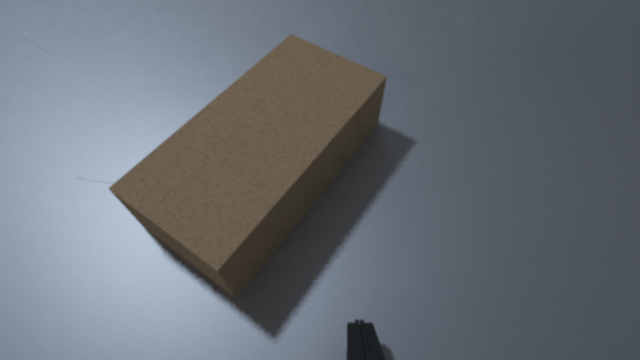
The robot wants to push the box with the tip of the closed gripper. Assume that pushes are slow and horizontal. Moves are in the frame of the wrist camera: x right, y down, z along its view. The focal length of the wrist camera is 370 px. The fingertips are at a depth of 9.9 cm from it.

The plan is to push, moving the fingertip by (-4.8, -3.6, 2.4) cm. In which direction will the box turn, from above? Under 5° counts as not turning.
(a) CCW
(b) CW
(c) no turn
b
